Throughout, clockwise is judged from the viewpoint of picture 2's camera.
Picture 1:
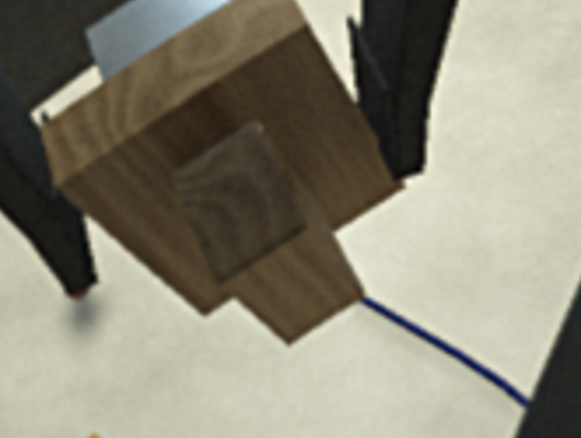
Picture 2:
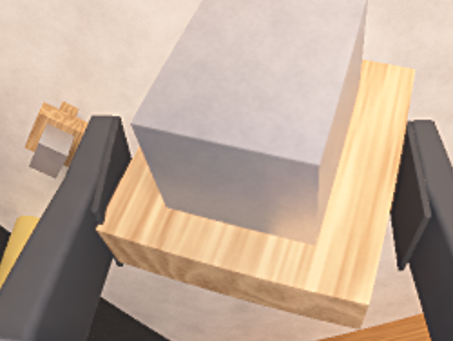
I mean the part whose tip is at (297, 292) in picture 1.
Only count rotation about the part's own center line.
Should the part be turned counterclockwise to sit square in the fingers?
yes

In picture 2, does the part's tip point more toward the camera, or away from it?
away

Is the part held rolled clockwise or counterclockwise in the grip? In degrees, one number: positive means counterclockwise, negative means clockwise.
-17
